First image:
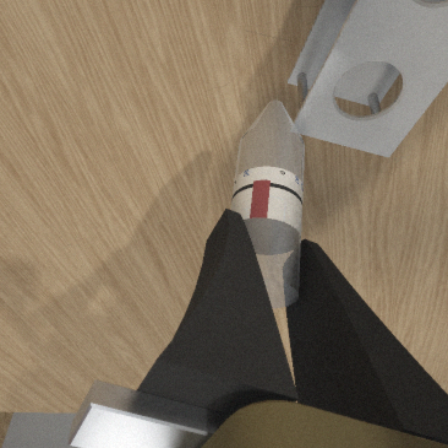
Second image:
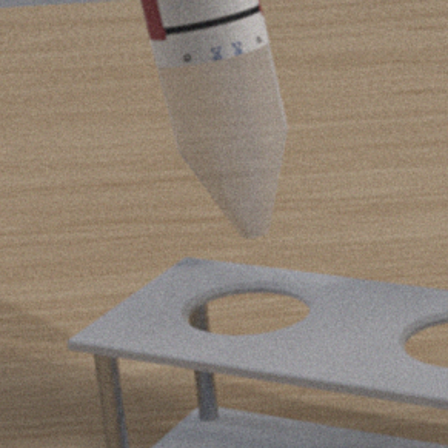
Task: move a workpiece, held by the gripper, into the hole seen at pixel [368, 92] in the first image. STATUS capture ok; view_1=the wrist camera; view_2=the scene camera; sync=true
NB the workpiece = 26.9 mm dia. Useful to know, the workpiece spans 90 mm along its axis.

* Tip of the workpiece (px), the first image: (275, 105)
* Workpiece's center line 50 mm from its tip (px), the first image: (267, 198)
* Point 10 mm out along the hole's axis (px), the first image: (371, 106)
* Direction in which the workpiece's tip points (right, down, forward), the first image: [0.16, -0.86, 0.49]
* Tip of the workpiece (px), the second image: (255, 234)
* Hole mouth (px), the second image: (248, 307)
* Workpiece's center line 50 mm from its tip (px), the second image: (207, 31)
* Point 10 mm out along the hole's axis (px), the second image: (244, 265)
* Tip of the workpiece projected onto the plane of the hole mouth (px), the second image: (256, 244)
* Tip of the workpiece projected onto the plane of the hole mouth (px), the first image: (275, 102)

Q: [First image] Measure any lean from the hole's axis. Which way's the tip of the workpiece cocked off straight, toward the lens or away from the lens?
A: Toward

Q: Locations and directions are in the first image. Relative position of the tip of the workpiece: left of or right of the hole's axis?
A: Left

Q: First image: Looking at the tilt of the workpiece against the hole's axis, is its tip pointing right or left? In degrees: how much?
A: Right, 6°
